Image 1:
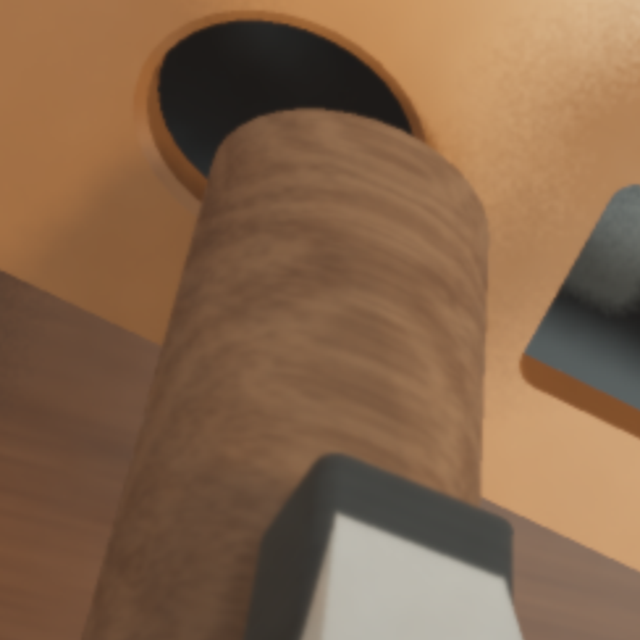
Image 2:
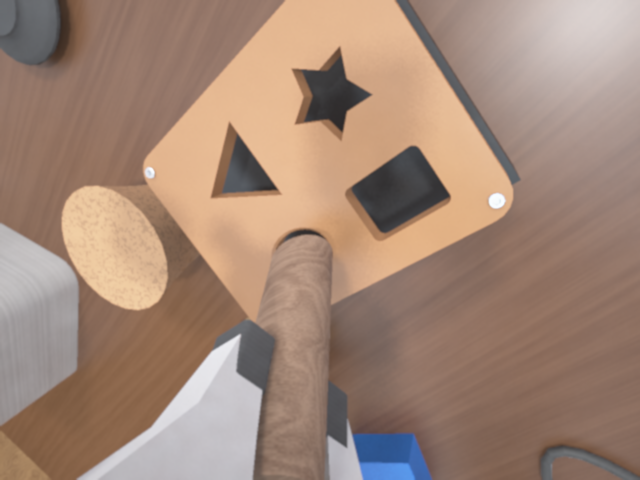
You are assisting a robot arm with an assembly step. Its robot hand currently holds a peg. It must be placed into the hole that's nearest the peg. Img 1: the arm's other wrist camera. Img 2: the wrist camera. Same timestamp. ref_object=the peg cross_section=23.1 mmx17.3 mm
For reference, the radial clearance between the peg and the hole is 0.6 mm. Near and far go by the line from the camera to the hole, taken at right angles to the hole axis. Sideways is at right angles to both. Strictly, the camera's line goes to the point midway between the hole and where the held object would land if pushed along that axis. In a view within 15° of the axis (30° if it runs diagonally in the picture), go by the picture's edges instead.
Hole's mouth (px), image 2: (300, 255)
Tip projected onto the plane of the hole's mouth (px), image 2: (313, 246)
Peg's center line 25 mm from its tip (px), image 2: (293, 314)
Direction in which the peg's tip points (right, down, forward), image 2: [0.05, -0.57, 0.82]
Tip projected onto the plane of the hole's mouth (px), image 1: (354, 169)
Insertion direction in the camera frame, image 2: [0.35, -0.36, 0.86]
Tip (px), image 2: (301, 259)
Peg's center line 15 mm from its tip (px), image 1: (332, 336)
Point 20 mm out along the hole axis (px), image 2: (276, 280)
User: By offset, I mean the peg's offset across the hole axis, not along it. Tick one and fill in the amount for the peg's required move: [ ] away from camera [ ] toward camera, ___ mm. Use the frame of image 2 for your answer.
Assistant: Away from camera, 7 mm
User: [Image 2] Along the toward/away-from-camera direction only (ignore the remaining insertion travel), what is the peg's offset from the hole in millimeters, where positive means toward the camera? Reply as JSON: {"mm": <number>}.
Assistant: {"mm": 7}
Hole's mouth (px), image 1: (281, 136)
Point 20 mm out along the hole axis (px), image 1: (262, 204)
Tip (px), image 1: (351, 208)
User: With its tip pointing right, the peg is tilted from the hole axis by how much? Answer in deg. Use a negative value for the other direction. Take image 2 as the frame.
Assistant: -21
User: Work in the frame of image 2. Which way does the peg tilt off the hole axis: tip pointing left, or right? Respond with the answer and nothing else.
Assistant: Left
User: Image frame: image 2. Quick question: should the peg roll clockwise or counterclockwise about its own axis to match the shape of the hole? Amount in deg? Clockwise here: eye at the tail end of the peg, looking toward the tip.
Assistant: 0 degrees
